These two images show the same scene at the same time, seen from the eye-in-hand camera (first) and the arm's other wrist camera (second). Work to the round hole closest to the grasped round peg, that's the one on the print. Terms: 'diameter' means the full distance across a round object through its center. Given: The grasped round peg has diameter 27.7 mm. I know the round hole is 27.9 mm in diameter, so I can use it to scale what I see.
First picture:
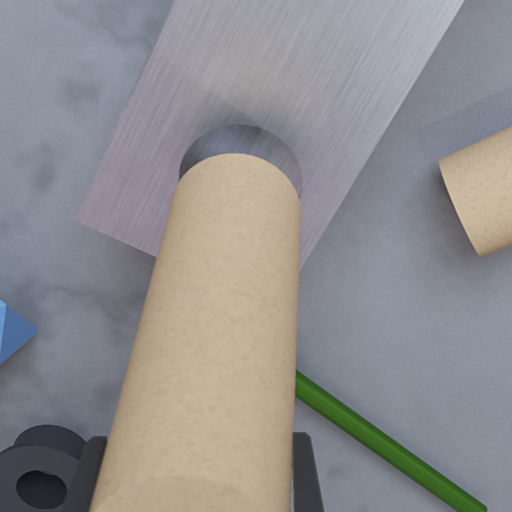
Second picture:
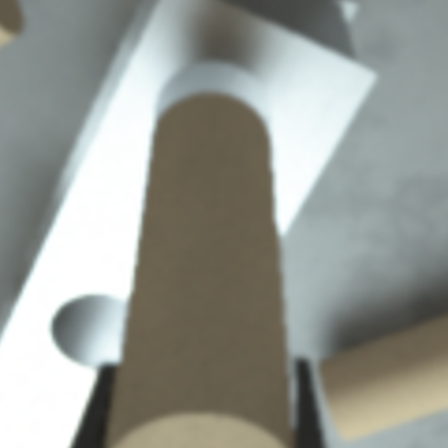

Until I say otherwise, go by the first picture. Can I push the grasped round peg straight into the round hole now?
Yes. It's lined up and straight, so guide it straight in.
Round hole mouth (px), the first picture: x=240, y=182
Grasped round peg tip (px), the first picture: x=236, y=213
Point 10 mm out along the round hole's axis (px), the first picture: x=237, y=202
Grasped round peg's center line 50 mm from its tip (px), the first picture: x=216, y=345
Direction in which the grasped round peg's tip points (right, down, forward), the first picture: [0.03, -0.54, 0.84]
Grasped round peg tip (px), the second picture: x=211, y=147
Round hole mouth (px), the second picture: x=212, y=117
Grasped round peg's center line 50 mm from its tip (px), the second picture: x=206, y=279
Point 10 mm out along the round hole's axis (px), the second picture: x=211, y=137
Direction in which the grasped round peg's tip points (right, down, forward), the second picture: [-0.04, -0.56, 0.83]
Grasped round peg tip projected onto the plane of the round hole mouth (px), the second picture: x=212, y=116
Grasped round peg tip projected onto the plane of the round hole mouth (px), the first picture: x=240, y=182
